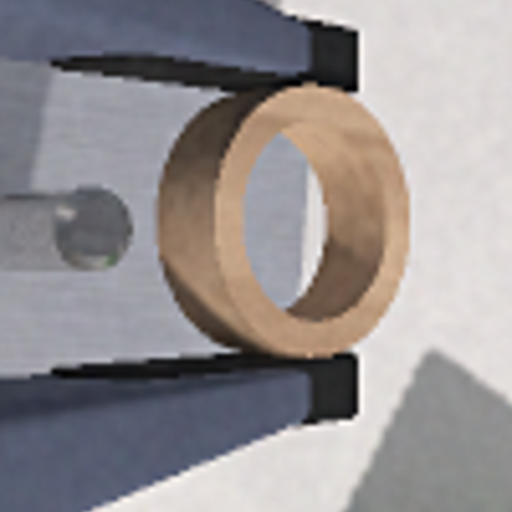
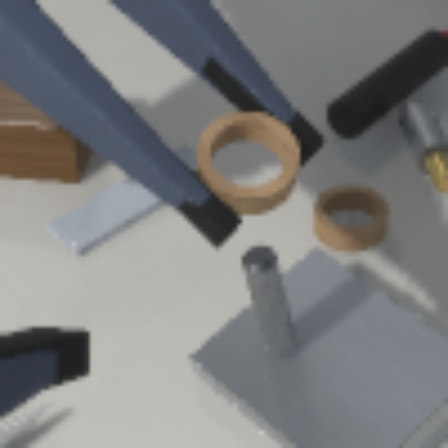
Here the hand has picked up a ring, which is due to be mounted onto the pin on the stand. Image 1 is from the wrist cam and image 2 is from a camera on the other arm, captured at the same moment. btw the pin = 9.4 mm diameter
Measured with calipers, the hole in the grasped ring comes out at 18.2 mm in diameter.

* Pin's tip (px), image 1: (97, 229)
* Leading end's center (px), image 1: (255, 222)
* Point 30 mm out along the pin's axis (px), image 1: (203, 225)
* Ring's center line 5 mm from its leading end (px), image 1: (292, 221)
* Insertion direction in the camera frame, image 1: [-0.54, 0.00, 0.84]
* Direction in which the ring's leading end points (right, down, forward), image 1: [-0.76, 0.00, 0.64]
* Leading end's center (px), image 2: (246, 172)
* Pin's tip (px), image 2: (258, 255)
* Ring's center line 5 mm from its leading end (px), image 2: (247, 161)
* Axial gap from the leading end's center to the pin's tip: 34.4 mm
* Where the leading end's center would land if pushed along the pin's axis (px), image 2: (268, 260)
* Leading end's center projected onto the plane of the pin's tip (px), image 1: (126, 227)
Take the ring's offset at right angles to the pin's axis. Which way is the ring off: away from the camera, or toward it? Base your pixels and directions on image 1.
away
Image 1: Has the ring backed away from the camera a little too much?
Yes
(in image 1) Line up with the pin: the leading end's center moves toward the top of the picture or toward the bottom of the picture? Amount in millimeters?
0.0 mm
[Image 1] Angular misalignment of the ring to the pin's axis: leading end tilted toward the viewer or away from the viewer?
Toward
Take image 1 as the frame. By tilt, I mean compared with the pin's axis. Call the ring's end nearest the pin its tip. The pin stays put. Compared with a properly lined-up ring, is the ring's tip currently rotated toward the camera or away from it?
The tip is rotated 17° toward the camera.
